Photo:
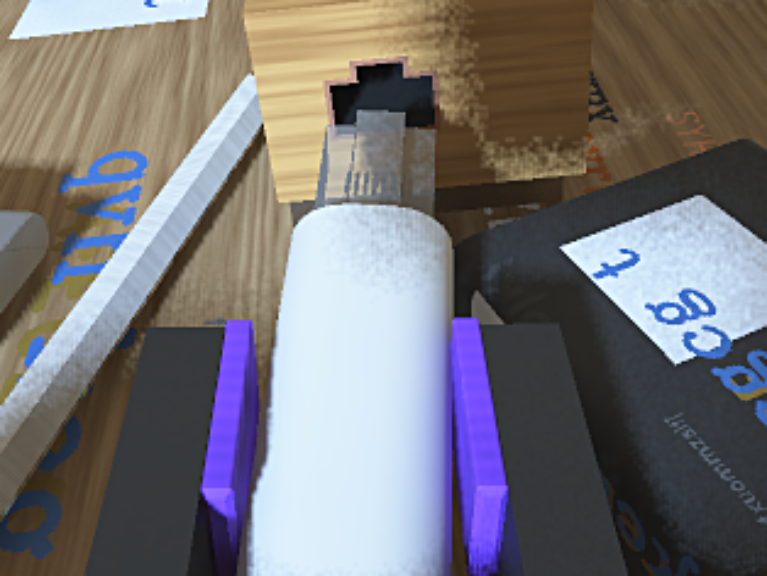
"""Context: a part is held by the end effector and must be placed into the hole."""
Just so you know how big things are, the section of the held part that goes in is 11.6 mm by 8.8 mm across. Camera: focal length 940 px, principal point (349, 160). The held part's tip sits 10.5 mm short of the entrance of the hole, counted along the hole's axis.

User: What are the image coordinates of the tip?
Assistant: (380, 148)
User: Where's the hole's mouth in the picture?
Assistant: (383, 105)
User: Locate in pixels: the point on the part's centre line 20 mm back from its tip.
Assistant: (368, 292)
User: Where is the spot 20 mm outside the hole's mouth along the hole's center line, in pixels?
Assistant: (392, 207)
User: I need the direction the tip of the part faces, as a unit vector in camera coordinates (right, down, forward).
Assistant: [0.08, -0.68, 0.73]
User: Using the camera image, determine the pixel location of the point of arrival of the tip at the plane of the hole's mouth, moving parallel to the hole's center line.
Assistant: (377, 99)
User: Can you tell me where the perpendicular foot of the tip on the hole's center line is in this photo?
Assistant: (387, 155)
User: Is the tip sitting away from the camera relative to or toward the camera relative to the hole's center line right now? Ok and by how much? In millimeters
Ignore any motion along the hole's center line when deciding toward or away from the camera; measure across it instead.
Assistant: 1 mm toward
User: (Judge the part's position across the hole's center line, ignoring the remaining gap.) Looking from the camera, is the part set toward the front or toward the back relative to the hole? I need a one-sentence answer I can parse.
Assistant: It is set toward the front.
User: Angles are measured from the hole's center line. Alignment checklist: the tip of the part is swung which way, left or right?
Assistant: right
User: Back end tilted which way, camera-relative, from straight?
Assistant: Away from the camera.
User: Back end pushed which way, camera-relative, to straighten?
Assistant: Toward the camera.
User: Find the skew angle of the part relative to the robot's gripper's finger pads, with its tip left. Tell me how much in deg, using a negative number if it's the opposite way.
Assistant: -5
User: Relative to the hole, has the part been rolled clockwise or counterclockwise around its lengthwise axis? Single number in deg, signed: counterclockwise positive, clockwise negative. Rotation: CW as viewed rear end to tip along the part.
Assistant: -6
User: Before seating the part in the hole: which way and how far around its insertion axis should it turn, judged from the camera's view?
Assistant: counterclockwise 6°
